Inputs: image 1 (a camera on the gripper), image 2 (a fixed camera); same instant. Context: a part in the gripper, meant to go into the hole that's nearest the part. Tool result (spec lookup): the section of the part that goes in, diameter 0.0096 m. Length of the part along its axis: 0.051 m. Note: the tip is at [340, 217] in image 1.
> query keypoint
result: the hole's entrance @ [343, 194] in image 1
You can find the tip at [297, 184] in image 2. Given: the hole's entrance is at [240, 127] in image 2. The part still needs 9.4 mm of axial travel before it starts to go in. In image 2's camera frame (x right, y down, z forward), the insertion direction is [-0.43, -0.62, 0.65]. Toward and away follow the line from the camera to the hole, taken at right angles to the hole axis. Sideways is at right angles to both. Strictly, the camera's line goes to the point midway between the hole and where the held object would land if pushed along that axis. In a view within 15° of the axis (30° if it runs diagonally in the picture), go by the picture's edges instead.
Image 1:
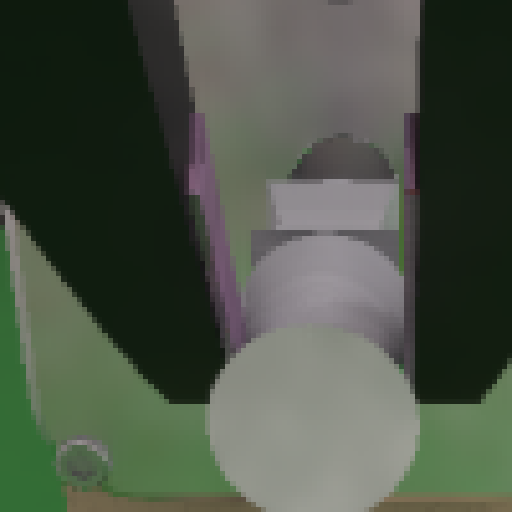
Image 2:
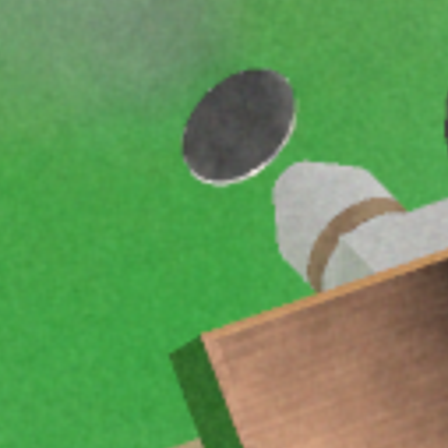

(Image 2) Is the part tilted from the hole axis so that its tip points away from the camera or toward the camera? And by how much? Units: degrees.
0 degrees

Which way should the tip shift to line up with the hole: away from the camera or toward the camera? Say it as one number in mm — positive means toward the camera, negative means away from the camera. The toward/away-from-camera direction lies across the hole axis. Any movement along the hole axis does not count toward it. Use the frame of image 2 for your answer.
-0.1
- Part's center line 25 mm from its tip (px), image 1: [329, 299]
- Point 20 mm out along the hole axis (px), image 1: [336, 250]
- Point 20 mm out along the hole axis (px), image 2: [364, 255]
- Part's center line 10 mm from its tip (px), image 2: [360, 250]
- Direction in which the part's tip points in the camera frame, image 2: [-0.43, -0.62, 0.65]
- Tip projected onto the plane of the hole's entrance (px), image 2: [240, 126]
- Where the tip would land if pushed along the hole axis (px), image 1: [343, 193]

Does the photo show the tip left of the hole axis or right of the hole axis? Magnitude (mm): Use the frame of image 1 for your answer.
0.0 mm
